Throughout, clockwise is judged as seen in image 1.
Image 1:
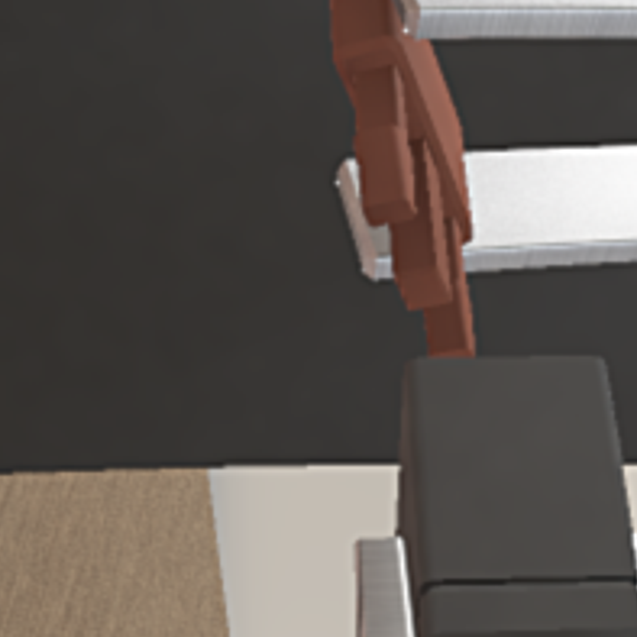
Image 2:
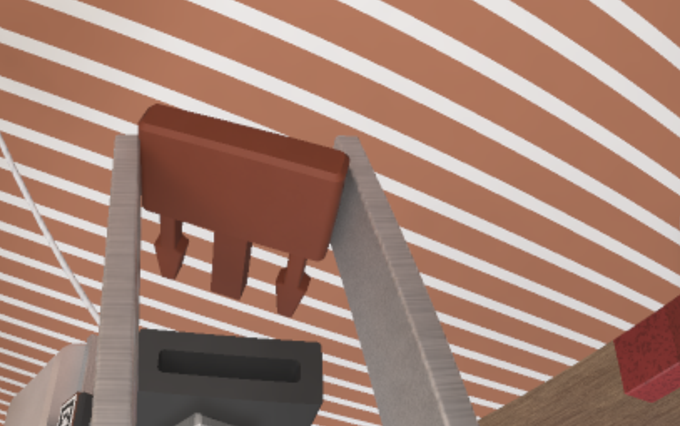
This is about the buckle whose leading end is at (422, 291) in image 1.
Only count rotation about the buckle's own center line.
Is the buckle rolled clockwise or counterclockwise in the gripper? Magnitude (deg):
Counterclockwise, 23.5 deg
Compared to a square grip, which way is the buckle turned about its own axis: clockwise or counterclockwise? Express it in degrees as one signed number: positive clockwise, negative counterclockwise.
-23.5
